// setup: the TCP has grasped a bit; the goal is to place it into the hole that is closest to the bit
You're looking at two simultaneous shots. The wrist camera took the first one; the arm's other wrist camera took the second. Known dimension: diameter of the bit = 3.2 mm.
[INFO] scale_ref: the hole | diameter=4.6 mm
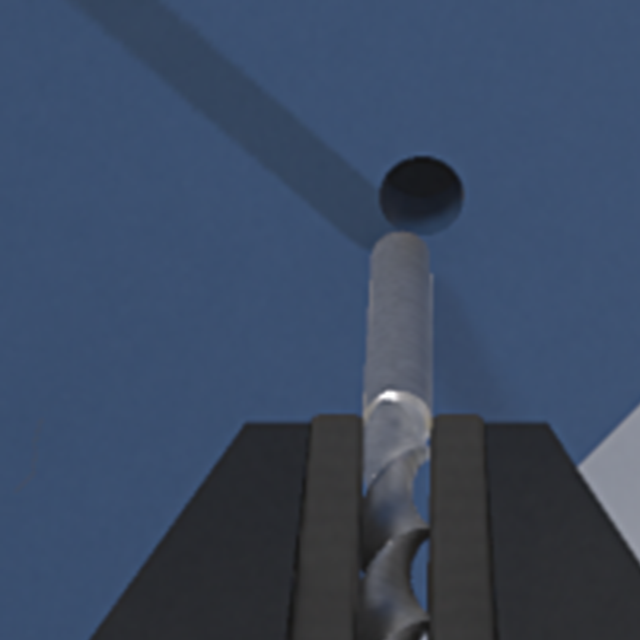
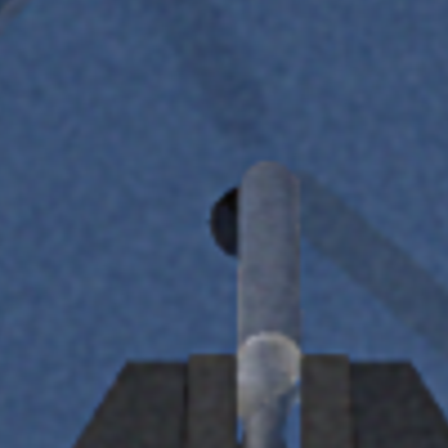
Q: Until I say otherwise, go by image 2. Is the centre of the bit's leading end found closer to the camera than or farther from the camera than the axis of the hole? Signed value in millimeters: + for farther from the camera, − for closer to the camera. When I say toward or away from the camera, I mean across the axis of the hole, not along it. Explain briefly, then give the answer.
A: Image 2: leading end at (269, 185), hole at (250, 222)
Image 1: leading end at (401, 257), hole at (421, 196)
Let g be the gap along the axis, d the offset away from image 2's camera, and s the offset to the right in image 2
s ≈ 1.0 mm
In image 2 it looks -2.1 mm out along the axis: 0.38 g + 0.92 d - 0.01 s = -2.1
In image 1 it looks 3.3 mm out along the axis: 0.32 g - 0.95 d - 0.03 s = 3.3
Solving: g = 1.6 mm, d = -3.0 mm
Answer: -3.0
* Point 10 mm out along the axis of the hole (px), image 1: (421, 260)
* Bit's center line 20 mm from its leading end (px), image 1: (397, 403)
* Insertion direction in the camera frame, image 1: [-0.14, -0.28, 0.95]
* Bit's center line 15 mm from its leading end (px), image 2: (269, 299)
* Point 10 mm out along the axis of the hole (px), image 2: (249, 295)
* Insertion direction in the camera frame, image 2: [0.00, -0.35, 0.94]
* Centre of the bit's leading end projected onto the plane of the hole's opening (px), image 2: (269, 174)
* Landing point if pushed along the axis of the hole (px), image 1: (401, 246)
